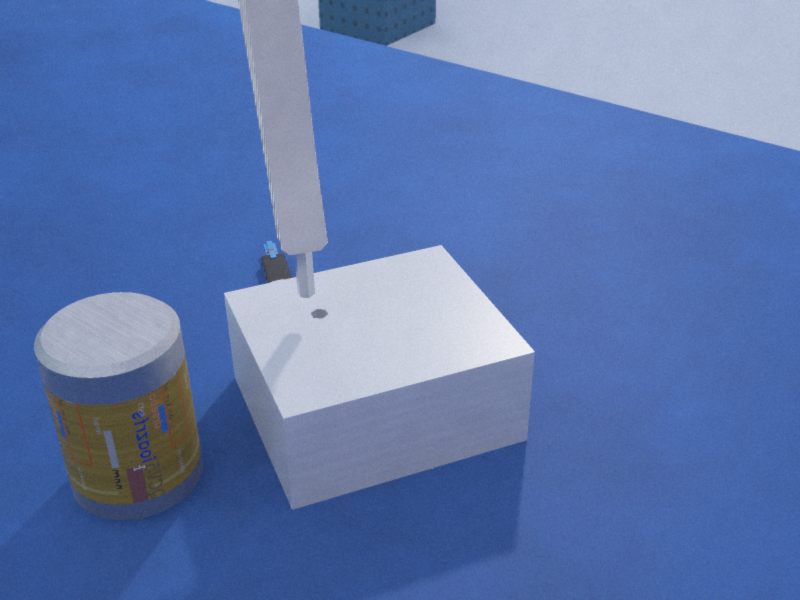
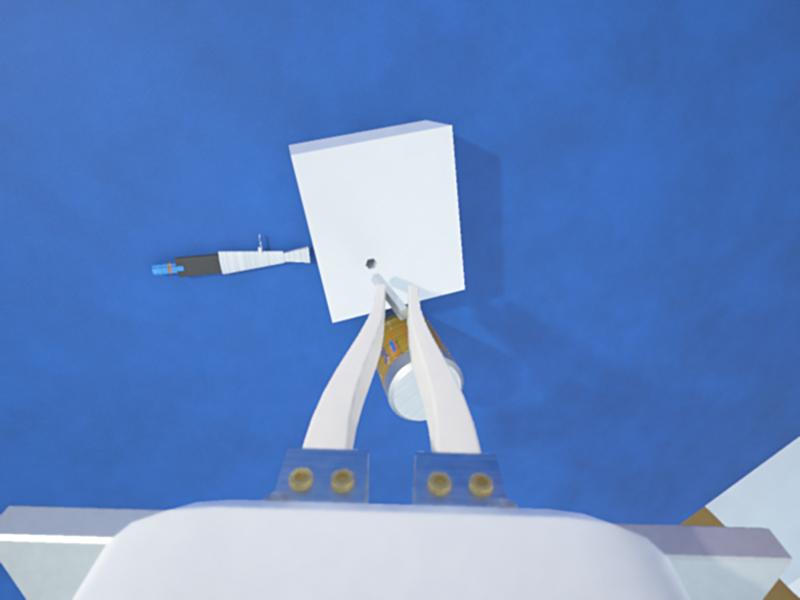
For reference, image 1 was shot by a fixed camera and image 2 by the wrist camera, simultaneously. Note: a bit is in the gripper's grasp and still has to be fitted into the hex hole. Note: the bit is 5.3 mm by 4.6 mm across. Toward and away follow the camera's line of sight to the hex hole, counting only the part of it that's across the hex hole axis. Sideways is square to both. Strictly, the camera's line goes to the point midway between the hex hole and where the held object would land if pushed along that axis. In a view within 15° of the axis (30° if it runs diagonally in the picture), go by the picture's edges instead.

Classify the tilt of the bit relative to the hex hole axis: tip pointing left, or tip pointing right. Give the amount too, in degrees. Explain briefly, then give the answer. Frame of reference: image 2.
Tip at [376, 278]
30 mm back along its center line: [401, 310]
If it were straight, that would be at [393, 310]
The difference has a component of 7.2 px right
At about 2.78 px/mm, that's 7.2 / 2.78 = 2.6 mm
Its tail end leans asin(2.6 / 30) = 5° that way, so its tip points left
Final answer: Left, 5 degrees

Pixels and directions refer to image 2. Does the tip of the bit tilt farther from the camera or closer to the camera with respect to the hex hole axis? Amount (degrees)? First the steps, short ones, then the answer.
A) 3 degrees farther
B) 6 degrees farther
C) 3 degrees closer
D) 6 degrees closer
Tip at [376, 278]
30 mm back along its center line: [401, 310]
If it were straight, that would be at [393, 310]
The difference has a component of 4.4 px farther from the camera
At about 2.38 px/mm, that's 4.4 / 2.38 = 1.8 mm
Its tail end leans asin(1.8 / 30) = 3° that way, so its tip points closer to the camera
Final answer: C

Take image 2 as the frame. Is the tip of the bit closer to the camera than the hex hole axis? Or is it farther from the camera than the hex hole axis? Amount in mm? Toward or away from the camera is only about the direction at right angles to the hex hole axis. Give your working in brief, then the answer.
Image 2: tip at [376, 278], hex hole at [371, 263]
Image 1: tip at [306, 293], hex hole at [319, 313]
Let g be the gap along the axis, d the offset away from image 2's camera, and s the offset to the right in image 2
s ≈ -1.0 mm
In image 2 it looks 6.4 mm out along the axis: 0.4 g + 0.91 d + 0.01 s = 6.4
In image 1 it looks 6.1 mm out along the axis: 0.82 g - 0.31 d - 0.48 s = 6.1
Solving: g = 8.2 mm, d = 3.5 mm
Final answer: Farther, 3.5 mm
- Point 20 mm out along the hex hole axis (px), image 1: [315, 256]
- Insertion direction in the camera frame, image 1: [0.01, 0.83, 0.56]
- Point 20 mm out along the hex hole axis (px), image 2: [381, 282]
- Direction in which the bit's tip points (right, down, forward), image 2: [-0.35, -0.42, 0.84]
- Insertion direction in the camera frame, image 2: [-0.25, -0.42, 0.87]
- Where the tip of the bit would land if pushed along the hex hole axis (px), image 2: [372, 271]
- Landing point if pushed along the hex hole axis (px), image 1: [308, 316]

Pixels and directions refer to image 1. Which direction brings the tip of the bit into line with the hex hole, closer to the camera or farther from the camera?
Farther

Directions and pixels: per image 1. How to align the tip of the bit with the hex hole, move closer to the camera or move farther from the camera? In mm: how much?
Farther, 0.9 mm

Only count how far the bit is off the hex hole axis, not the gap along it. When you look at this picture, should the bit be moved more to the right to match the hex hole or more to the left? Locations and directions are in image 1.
right

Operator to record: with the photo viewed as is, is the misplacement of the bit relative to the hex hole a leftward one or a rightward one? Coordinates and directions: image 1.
Leftward
